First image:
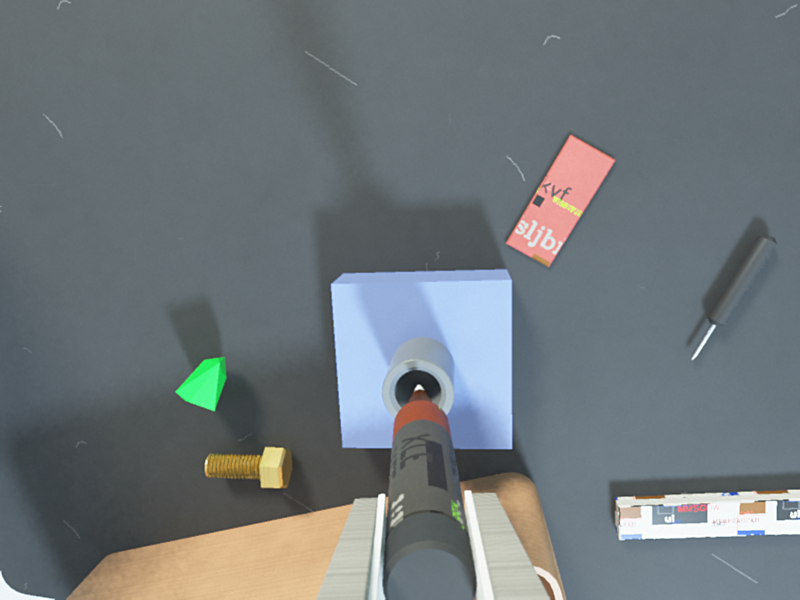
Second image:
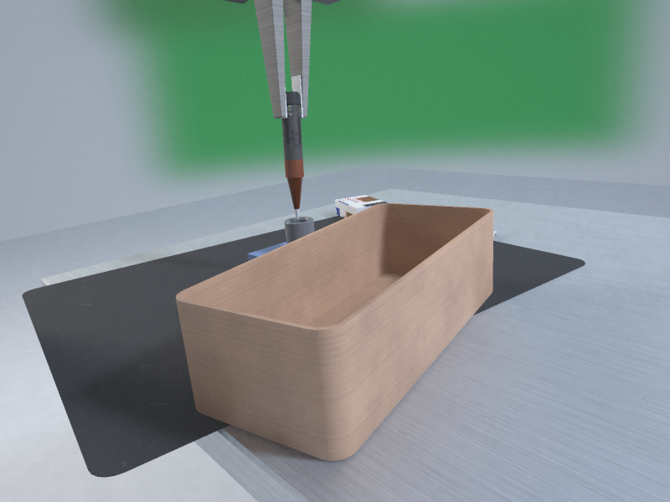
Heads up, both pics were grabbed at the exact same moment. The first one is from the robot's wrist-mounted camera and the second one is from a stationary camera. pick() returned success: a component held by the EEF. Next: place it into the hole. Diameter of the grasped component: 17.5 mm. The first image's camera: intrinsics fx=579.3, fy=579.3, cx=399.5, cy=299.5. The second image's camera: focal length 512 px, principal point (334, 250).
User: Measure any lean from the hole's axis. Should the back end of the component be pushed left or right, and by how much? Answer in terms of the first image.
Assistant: Left, 4°
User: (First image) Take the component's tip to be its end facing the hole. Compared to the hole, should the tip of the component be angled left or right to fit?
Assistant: Right.
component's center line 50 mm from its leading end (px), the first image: (422, 440)
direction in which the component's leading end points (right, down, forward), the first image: [0.02, -0.16, 0.99]
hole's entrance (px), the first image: (417, 394)
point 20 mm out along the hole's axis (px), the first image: (413, 415)
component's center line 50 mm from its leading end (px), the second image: (294, 166)
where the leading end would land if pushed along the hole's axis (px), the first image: (419, 387)
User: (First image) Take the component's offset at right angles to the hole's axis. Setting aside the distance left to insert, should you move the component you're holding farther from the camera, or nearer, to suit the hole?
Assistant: Farther
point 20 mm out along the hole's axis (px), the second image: (296, 199)
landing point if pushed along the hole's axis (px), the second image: (297, 219)
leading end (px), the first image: (419, 387)
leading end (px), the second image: (297, 219)
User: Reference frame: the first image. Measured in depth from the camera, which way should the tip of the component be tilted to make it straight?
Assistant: Toward the camera
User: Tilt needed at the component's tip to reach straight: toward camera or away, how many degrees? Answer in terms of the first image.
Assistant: Toward, 4°
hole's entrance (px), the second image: (298, 220)
